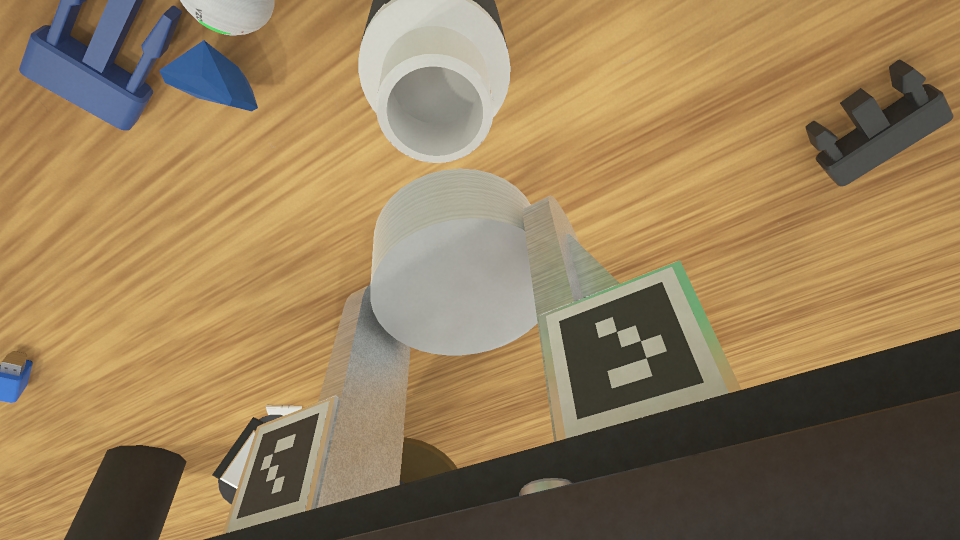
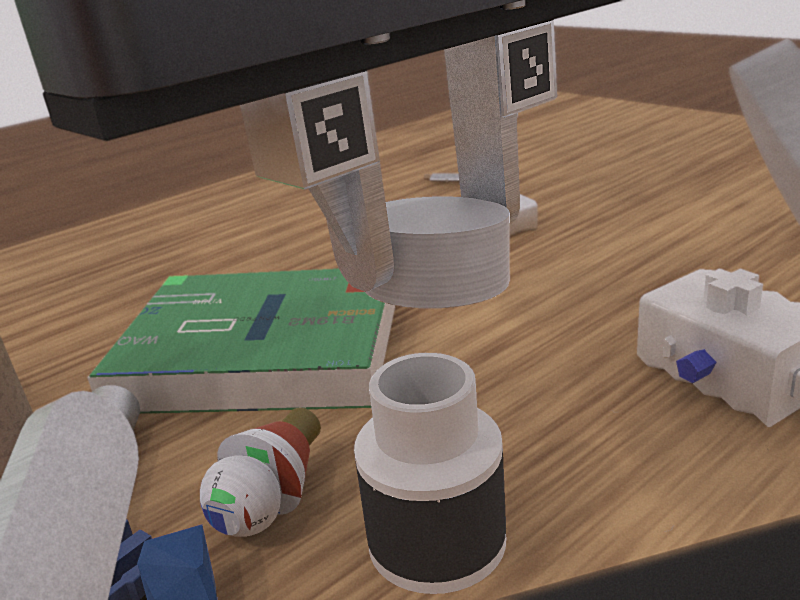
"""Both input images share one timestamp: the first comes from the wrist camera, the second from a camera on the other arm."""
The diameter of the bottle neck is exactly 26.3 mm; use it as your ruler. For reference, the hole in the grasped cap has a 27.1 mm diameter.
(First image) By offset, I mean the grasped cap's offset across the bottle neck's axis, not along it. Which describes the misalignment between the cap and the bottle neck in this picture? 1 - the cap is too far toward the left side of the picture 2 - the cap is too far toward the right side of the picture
2

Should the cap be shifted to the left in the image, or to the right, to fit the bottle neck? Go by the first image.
It should be shifted to the left.

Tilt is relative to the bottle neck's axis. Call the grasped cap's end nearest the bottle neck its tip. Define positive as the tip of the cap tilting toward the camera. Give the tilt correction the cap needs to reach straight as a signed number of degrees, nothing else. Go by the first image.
6

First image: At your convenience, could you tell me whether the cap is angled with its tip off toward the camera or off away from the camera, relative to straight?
Away

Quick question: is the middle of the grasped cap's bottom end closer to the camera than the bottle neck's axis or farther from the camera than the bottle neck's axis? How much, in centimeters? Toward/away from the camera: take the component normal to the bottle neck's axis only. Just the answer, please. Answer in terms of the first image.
Farther, 1.01 cm
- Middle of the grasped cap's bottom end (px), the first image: (457, 241)
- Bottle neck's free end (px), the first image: (435, 114)
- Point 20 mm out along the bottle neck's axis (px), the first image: (435, 166)
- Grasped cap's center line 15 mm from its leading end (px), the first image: (465, 294)
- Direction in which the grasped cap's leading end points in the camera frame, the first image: [-0.13, -0.65, 0.75]
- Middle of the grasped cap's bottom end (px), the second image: (435, 282)
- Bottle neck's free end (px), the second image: (421, 379)
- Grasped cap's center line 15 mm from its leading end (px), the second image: (433, 215)
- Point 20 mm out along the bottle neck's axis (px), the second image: (414, 307)
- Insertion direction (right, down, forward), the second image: [0.09, 0.89, 0.45]
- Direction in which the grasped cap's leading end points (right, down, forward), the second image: [0.04, 0.94, 0.34]
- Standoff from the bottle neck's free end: 3.06 cm
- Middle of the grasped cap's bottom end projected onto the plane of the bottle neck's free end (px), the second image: (444, 399)
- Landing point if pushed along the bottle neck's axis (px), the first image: (453, 153)
